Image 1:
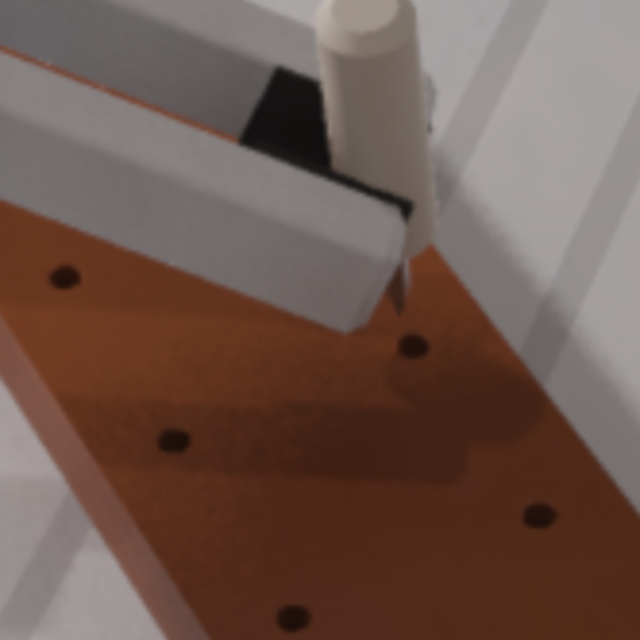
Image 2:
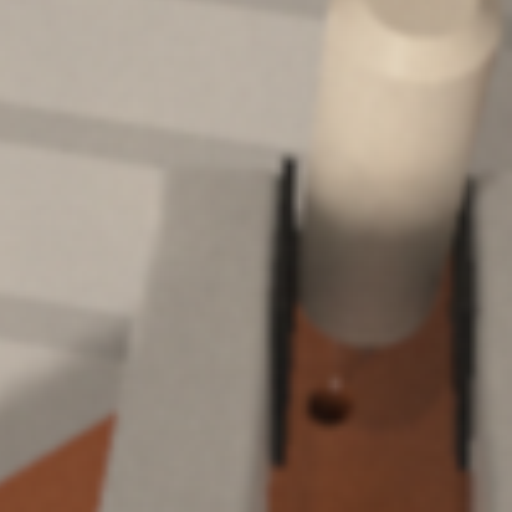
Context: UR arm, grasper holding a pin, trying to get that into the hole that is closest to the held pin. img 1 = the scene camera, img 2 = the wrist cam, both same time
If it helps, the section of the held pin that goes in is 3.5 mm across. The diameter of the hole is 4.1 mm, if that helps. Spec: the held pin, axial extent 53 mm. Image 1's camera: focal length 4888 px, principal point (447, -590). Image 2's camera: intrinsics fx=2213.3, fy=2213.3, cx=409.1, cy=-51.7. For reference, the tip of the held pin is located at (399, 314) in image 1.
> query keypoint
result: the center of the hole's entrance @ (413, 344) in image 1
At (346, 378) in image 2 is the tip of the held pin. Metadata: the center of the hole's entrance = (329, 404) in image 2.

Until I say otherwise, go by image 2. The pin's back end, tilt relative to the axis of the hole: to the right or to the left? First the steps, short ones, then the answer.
Leading end at (346, 378)
50 mm back along its center line: (415, 20)
If it were straight, that would be at (345, 5)
The difference has a component of 69.1 px to the right
At about 14.65 px/mm, that's 69.1 / 14.65 = 4.7 mm
Its back end leans asin(4.7 / 50) = 5° that way, so its leading end points to the left
Answer: Right
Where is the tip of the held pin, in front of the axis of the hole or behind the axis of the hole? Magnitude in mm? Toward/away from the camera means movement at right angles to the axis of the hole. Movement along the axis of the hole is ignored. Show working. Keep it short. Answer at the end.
Image 2: leading end at (346, 378), hole at (329, 404)
Image 1: leading end at (399, 314), hole at (413, 344)
Let g be the gap along the axis, d the offset away from image 2's camera, and s the offset to the right in image 2
s ≈ 1.5 mm
In image 2 it looks 2.1 mm out along the axis: 0.49 g + 0.87 d - 0.01 s = 2.1
In image 1 it looks 3.8 mm out along the axis: 0.72 g - 0.11 d - 0.69 s = 3.8
Solving: g = 6.5 mm, d = -1.2 mm
Answer: In front, 1.2 mm
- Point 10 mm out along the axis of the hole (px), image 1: (409, 284)
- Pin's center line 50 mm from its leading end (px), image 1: (366, 25)
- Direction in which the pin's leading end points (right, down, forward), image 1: [0.07, 0.78, 0.62]
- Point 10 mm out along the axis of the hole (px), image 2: (328, 345)
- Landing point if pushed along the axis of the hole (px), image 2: (346, 416)
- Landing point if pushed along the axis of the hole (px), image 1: (401, 352)
